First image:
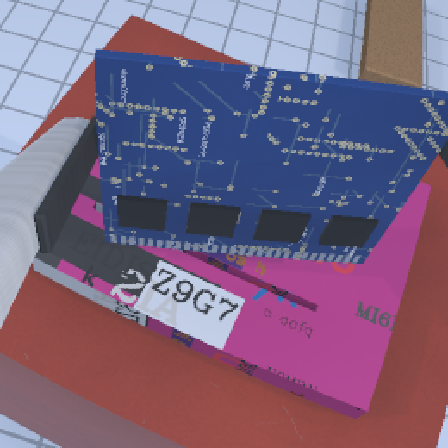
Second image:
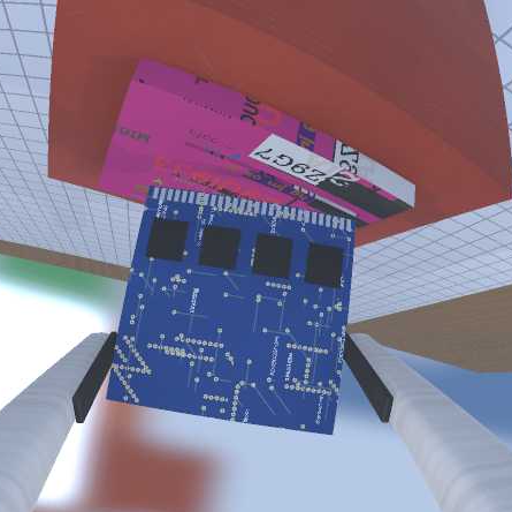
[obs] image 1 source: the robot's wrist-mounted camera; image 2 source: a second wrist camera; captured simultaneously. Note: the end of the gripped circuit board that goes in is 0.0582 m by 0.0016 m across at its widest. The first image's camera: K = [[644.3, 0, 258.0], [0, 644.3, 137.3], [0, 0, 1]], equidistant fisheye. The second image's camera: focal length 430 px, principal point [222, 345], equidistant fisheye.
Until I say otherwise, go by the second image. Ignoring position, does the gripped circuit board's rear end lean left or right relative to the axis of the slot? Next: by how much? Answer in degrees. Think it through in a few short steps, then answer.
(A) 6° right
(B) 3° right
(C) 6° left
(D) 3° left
Leading end at [253, 200]
50 mm back along its center line: [225, 382]
If it were straight, that would be at [215, 381]
The difference has a component of 9.7 px right
At about 3.98 px/mm, that's 9.7 / 3.98 = 2.4 mm
Its rear end leans asin(2.4 / 50) = 3° that way, so its leading end points left
Answer: B
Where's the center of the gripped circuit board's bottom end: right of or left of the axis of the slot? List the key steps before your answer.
Leading end at [253, 200], slot at [279, 180]
Gap along the axis ≈ 9.7 mm
Pushed straight in, it lands at [259, 171]
Its miss has a component of 21.1 px left
Scale that way ≈ 3.5 px/mm
Offset = 21.1 / 3.5 = 6.0 mm
Answer: left
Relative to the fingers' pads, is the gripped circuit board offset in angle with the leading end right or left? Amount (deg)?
right, 9°
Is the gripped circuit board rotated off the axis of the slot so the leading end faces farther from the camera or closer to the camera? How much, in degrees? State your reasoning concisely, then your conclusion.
If it were straight, the gripped circuit board would be seen about 64° from end-on
It's seen about 63° from end-on
Its rear end leans 64 - 63 = 1° closer to the camera, so its leading end points farther from the camera
Answer: farther, 1°
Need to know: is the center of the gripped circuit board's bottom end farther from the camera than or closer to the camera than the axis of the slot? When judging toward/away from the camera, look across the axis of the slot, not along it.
closer
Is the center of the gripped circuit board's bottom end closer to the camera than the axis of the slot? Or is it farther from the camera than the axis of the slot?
closer
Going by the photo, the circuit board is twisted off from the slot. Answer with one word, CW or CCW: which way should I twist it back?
CW
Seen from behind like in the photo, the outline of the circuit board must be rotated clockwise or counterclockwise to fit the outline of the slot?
clockwise
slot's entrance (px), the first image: [203, 257]
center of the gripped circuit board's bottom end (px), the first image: [236, 251]
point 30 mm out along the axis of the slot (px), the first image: [225, 189]
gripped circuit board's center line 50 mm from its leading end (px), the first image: [280, 112]
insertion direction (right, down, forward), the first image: [-0.21, 0.60, 0.77]
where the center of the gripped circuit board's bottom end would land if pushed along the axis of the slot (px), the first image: [228, 270]
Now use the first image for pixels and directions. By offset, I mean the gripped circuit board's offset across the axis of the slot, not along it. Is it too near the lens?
Yes
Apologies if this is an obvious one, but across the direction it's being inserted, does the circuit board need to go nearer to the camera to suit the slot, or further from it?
further
